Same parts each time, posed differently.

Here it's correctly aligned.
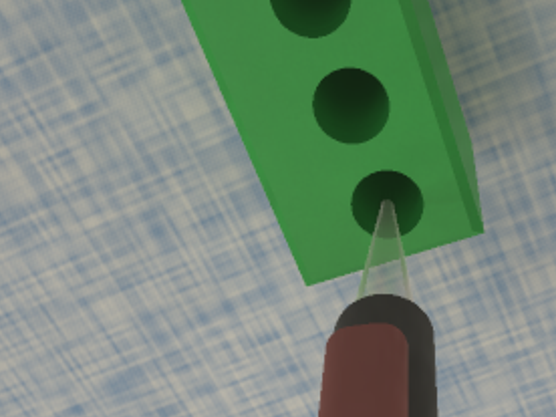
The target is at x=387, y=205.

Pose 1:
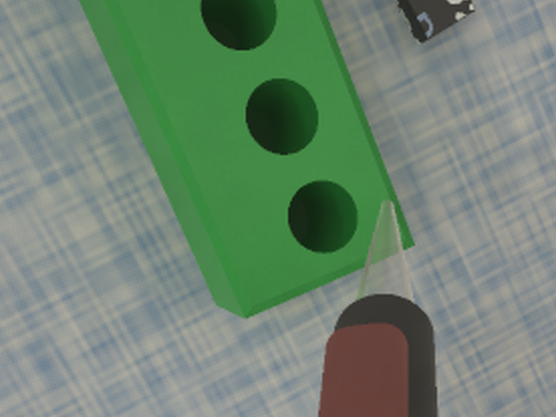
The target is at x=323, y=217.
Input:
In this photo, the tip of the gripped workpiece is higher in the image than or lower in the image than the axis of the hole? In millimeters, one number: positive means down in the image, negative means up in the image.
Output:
-2
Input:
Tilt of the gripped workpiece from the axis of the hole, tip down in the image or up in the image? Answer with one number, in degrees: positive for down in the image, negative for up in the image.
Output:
-25.5
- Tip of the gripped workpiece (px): x=387, y=205
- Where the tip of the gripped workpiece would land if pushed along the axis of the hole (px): x=377, y=206
